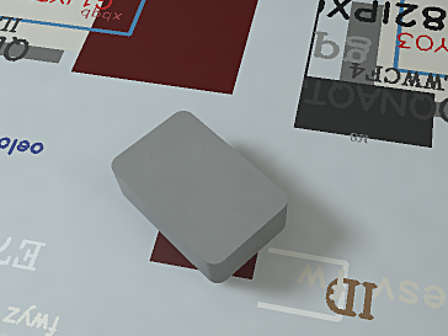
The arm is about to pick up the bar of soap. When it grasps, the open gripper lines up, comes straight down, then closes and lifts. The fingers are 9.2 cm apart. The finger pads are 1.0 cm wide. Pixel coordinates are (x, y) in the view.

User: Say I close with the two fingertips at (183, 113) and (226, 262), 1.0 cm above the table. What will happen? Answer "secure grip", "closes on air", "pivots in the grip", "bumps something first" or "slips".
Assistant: bumps something first
